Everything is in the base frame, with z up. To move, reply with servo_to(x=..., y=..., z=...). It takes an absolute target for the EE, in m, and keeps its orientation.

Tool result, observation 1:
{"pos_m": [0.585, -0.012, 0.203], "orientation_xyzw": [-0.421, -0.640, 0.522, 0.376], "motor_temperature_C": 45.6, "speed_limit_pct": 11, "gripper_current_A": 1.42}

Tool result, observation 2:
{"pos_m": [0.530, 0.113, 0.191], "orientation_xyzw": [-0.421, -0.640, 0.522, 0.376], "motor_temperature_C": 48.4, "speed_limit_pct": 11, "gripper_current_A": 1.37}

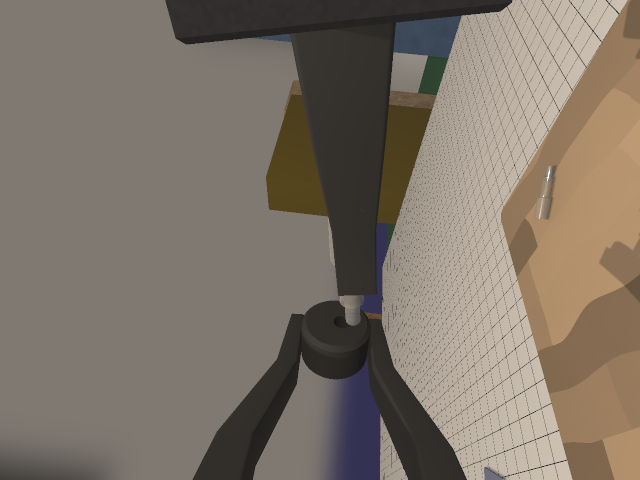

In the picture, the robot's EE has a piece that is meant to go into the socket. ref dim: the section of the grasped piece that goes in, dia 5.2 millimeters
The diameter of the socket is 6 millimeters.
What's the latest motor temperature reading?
48.4 C
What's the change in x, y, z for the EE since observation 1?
[-0.055, 0.125, -0.012]
